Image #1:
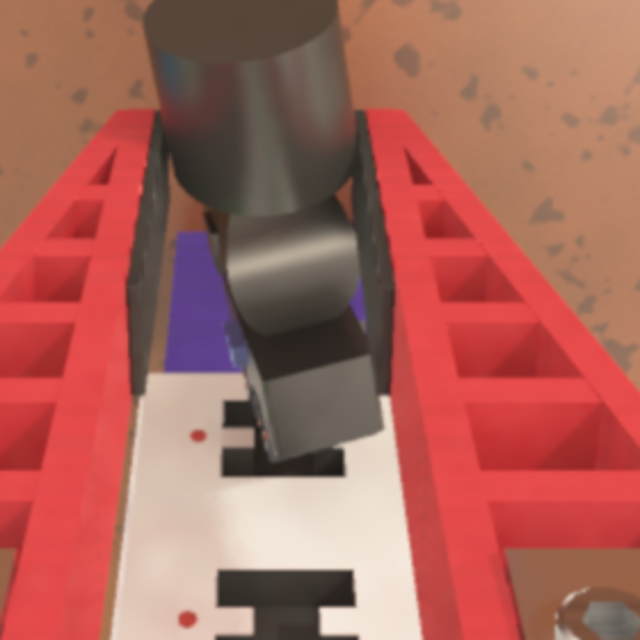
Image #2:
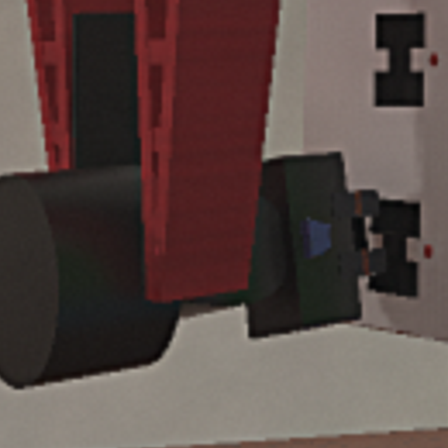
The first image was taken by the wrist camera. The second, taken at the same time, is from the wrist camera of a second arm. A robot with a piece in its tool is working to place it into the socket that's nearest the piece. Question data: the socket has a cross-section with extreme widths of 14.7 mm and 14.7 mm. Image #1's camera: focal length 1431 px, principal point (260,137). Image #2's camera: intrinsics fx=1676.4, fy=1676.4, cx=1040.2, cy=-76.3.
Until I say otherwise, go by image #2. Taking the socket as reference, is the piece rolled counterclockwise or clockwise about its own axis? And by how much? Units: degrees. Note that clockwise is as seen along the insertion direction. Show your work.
Across its leading end, its midline runs from (351,197) to (361,276)
Matched to the socket, that would run from (357,197) to (356,276)
So it's rolled about 12° counterclockwise
=> counterclockwise, 12 deg

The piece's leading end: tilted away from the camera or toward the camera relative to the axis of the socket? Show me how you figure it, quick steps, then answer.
If it were straight, the piece would be seen about 61° from end-on
It's seen about 52° from end-on
Its tail end leans 61 - 52 = 9° toward the camera, so its leading end points away from the camera
=> away

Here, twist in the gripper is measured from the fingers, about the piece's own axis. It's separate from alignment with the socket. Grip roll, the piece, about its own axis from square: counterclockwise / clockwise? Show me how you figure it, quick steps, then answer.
Across its leading end, its midline runs from (351,197) to (361,276)
Square in the fingers, that would run from (357,197) to (356,276)
So it's rolled about 12° counterclockwise
=> counterclockwise

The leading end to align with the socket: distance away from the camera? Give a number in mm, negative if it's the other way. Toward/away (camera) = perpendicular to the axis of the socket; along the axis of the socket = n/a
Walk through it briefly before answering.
Image #2: leading end at (356,236), socket at (393,247)
Image #1: leading end at (311,417), socket at (282,437)
Let g be the gap along the axis, d the offset away from image #2's camera, and s the offset downward in image #2
s ≈ -2.1 mm
In image #2 it looks 5.3 mm out along the axis: 0.86 g + 0.5 d = 5.3
In image #1 it looks 3.4 mm across the axis (right is positive): 0.99 d - 0.13 s = 3.4
Solving: g = 4.3 mm, d = 3.2 mm
=> -3.2
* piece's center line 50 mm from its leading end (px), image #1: (242,29)
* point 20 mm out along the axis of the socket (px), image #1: (283,298)
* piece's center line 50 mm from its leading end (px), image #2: (29,278)
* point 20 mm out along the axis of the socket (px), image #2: (268,259)
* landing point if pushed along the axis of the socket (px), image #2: (382,234)
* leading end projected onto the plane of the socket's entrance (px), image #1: (311,446)

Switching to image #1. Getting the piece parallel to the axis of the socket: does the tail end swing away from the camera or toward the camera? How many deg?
toward, 1 deg

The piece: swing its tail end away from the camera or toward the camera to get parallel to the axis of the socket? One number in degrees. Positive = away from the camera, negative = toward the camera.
-1

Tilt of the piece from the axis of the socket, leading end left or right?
right

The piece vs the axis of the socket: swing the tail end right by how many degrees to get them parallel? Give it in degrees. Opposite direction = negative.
9
